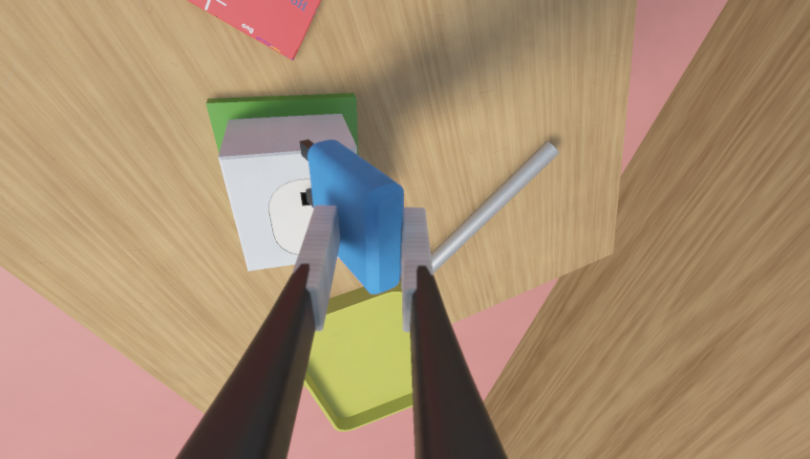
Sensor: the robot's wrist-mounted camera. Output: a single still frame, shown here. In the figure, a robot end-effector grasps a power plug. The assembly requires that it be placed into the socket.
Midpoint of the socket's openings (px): [309, 219]
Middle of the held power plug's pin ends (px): [307, 171]
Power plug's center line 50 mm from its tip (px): [366, 226]
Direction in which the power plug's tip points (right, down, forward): [-0.58, -0.48, 0.66]
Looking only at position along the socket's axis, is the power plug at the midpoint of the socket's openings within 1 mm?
Yes
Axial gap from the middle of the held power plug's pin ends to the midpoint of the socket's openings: 0.0008 m
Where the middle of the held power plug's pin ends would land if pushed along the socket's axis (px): [307, 170]
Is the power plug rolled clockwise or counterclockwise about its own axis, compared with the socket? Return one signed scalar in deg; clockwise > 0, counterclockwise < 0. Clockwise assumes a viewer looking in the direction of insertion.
0
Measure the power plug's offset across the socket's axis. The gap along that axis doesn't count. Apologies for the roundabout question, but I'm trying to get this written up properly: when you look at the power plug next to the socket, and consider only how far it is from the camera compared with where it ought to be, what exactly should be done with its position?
Move it farther from the camera
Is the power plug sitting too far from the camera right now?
No
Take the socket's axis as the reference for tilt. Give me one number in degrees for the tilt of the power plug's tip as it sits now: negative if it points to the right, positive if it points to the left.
+19°
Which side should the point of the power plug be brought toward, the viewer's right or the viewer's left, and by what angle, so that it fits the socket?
The viewer's right, 19°
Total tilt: 19 deg
